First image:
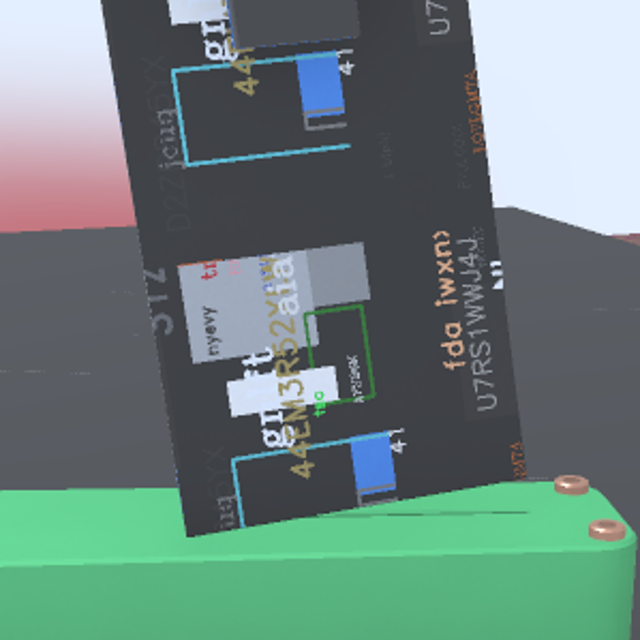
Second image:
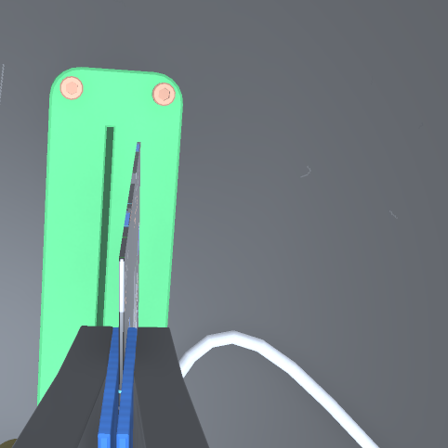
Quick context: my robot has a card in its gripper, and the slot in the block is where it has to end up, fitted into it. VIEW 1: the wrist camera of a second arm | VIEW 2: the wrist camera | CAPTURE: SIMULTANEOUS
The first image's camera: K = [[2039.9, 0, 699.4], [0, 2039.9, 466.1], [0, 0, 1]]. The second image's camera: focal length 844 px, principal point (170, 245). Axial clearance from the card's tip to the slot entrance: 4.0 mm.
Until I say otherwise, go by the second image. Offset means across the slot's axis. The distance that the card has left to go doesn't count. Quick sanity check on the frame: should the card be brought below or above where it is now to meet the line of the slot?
Above

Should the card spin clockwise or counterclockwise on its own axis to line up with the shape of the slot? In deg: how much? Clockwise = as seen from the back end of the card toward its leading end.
Clockwise, 3 degrees

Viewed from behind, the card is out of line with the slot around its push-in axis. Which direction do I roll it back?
Clockwise

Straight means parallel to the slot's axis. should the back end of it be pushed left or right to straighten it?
right

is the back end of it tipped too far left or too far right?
left

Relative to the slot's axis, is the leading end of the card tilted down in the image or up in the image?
Up

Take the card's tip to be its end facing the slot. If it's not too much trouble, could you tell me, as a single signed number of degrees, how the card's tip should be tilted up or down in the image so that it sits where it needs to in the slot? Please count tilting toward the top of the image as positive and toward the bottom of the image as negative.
-8°
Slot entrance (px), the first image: (364, 513)
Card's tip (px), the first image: (360, 507)
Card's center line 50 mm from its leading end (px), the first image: (316, 188)
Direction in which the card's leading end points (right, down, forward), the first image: [0.10, 0.97, 0.21]
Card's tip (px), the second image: (137, 241)
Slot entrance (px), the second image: (104, 229)
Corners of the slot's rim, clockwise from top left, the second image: (106, 128), (113, 129), (103, 326), (96, 326)
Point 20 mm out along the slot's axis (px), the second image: (110, 244)
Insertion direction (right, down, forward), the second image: [-0.14, -0.20, 0.97]
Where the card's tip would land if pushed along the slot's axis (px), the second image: (136, 238)
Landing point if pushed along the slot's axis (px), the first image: (360, 531)

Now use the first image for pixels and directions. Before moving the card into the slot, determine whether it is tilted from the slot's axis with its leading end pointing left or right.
Right

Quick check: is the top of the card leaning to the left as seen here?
Yes.

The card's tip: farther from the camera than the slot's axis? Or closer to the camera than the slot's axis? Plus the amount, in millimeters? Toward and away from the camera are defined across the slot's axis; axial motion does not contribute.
Closer, 8.8 mm

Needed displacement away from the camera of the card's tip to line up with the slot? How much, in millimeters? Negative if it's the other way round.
8.8
